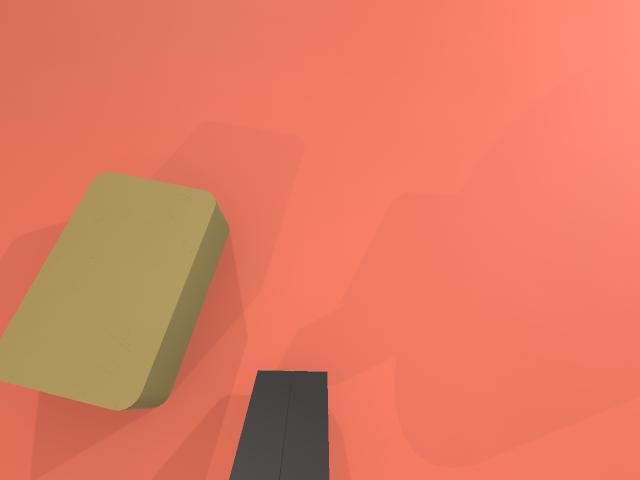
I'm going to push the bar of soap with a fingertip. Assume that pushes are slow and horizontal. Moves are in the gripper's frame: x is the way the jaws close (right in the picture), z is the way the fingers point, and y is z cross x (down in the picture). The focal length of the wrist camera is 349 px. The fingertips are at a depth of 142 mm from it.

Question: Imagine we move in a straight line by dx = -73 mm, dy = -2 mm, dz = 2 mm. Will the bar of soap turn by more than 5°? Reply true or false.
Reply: true

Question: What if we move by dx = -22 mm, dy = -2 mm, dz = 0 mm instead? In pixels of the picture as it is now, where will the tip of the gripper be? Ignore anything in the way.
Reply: [237, 376]

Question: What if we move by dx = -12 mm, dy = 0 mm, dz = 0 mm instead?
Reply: [263, 380]
